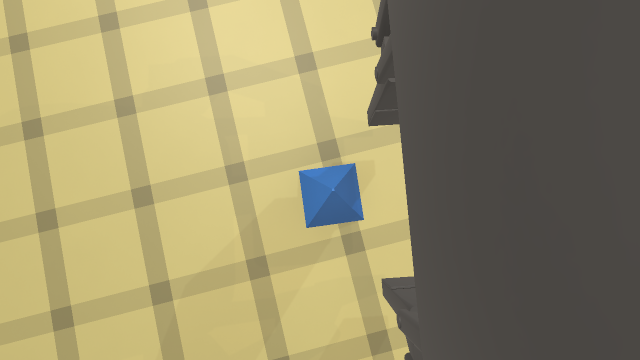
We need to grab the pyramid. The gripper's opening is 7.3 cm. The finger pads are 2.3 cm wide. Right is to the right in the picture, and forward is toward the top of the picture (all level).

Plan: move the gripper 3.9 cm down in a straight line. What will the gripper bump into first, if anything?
The table
